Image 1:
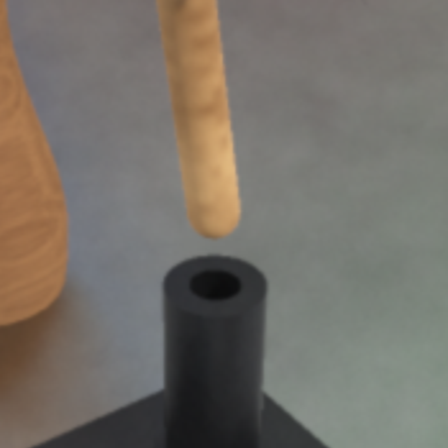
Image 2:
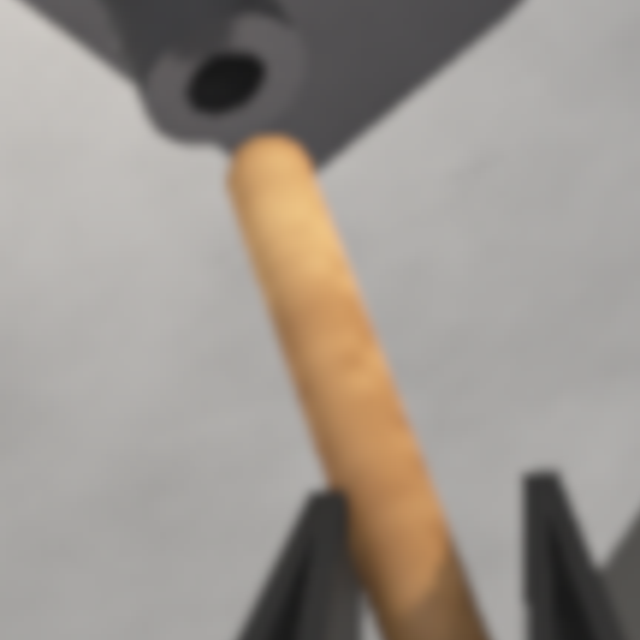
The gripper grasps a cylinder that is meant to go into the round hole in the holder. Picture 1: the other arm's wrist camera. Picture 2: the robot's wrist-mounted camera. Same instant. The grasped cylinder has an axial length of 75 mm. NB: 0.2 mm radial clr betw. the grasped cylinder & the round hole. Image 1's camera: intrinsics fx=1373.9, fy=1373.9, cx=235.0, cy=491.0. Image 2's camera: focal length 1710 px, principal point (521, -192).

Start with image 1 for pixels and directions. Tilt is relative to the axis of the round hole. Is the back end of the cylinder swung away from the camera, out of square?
Yes
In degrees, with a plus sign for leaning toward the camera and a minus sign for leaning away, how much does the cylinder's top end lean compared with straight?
-2°
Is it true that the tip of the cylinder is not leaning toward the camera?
No
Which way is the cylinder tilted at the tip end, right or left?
Right
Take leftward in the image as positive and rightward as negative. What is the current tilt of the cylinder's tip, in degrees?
-7°
